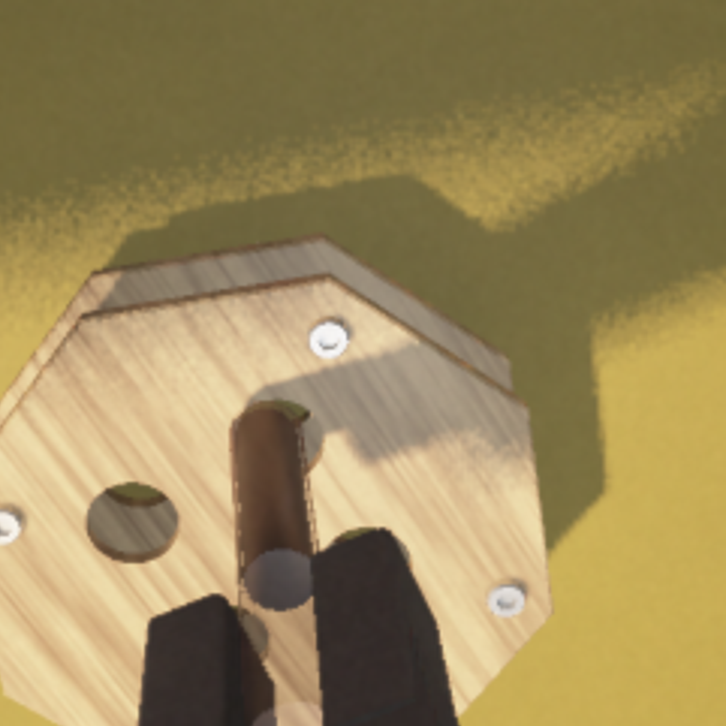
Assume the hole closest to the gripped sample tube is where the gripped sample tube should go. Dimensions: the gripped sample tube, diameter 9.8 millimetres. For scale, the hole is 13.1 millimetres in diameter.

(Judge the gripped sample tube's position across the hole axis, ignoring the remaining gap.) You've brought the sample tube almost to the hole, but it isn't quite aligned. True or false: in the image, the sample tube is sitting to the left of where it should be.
True

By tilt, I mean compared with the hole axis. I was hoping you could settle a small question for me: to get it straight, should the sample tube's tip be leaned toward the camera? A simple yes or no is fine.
No

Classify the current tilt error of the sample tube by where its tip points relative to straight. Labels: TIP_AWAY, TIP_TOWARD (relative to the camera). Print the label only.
TIP_TOWARD

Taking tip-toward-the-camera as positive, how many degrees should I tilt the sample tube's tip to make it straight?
-2 degrees

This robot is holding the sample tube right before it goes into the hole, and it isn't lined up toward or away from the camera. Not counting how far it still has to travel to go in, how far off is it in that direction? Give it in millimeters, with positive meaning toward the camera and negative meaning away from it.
+3.5 mm

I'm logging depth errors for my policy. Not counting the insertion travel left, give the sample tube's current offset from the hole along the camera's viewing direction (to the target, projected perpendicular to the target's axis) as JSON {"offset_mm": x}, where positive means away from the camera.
{"offset_mm": -3.5}

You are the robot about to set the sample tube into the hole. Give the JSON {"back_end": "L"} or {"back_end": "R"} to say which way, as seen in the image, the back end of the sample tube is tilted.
{"back_end": "R"}
